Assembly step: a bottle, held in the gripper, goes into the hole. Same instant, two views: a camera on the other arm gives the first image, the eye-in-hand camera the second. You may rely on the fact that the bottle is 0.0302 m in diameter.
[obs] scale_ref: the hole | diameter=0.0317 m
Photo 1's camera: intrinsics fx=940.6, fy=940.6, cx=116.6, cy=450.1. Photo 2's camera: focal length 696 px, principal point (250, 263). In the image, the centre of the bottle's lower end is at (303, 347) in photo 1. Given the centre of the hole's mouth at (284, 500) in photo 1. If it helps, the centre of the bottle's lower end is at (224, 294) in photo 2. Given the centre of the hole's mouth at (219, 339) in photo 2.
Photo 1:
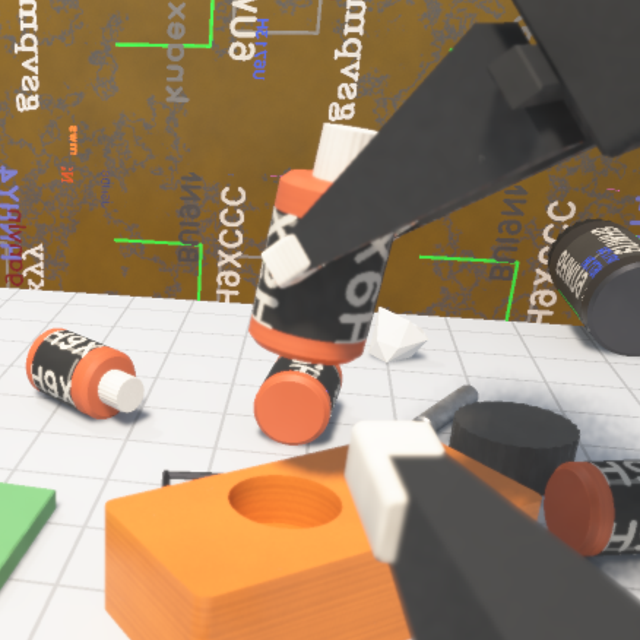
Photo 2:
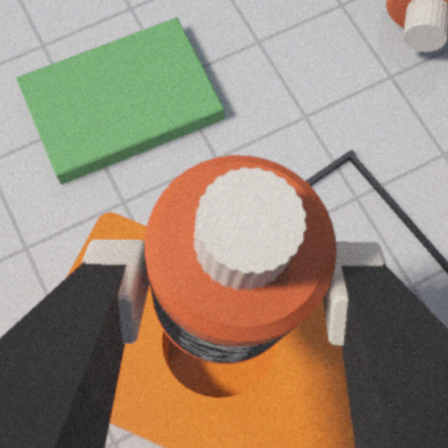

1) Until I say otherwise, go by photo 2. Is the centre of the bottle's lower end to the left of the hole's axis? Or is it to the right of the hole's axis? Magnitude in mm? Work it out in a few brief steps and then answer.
Bottom at (224, 294), hole at (219, 339)
Gap along the axis ≈ 44.5 mm
Pushed straight in, it lands at (229, 339)
Its miss has a component of 9.4 px right
Scale that way ≈ 3.65 px/mm
Offset = 9.4 / 3.65 = 2.6 mm
Answer: right, 2.6 mm
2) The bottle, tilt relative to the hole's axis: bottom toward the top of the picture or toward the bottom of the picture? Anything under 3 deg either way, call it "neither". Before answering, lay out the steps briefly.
Bottom at (224, 294)
50 mm back along its center line: (247, 229)
If it were straight, that would be at (213, 198)
The difference has a component of 29.6 px toward the bottom of the picture
At about 6.4 px/mm, that's 29.6 / 6.4 = 4.6 mm
Its upper end leans asin(4.6 / 50) = 5° that way, so its bottom points toward the top of the picture
Answer: up
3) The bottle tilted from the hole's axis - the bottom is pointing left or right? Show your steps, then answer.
Bottom at (224, 294)
50 mm back along its center line: (247, 229)
If it were straight, that would be at (213, 198)
The difference has a component of 34.7 px right
At about 6.92 px/mm, that's 34.7 / 6.92 = 5.0 mm
Its upper end leans asin(5.0 / 50) = 6° that way, so its bottom points left
Answer: left
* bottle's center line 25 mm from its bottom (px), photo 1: (326, 253)
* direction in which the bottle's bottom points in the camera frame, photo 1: [-0.14, 0.90, 0.41]
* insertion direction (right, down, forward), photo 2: [0.00, 0.32, 0.95]
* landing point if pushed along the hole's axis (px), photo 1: (289, 497)
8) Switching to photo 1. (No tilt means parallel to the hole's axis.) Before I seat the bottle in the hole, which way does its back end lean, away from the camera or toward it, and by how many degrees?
Away from the camera, by 3 degrees.
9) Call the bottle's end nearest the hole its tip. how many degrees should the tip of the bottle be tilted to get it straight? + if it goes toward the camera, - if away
-3°
